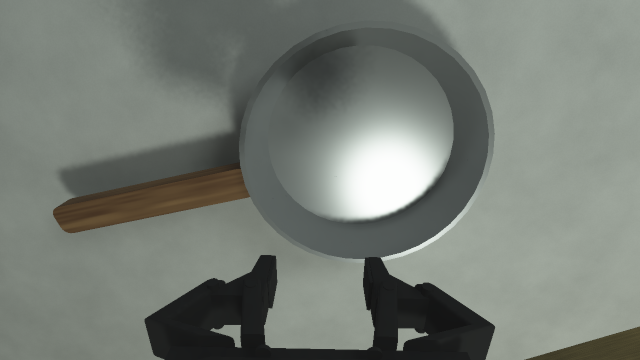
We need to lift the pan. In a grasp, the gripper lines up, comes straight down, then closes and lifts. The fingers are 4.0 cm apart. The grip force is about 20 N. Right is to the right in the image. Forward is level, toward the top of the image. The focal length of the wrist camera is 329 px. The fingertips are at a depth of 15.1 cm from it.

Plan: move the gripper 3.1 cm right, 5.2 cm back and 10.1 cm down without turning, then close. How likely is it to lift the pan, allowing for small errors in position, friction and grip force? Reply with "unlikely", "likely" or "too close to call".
unlikely
